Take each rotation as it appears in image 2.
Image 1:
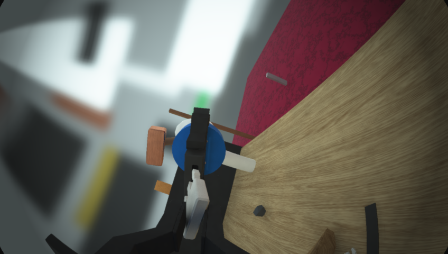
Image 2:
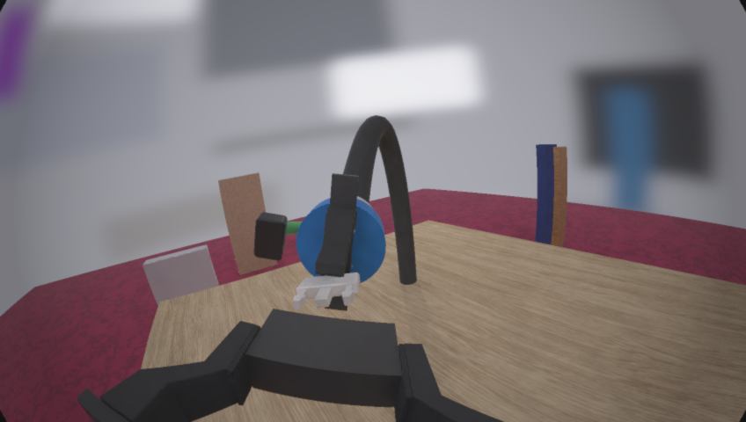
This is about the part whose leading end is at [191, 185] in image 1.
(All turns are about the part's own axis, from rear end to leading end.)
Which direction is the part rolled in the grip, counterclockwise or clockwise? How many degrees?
counterclockwise, 13.1°
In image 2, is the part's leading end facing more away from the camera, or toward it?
toward
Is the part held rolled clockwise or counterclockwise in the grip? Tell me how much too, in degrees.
counterclockwise, 13.1°
